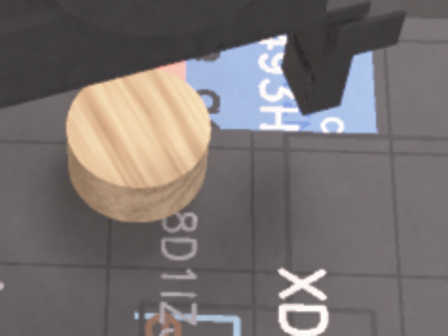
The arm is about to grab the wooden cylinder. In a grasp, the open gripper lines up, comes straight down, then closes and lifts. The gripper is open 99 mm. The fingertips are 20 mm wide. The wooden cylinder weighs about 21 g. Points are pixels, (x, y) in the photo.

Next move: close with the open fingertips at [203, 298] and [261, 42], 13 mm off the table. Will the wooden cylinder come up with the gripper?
No
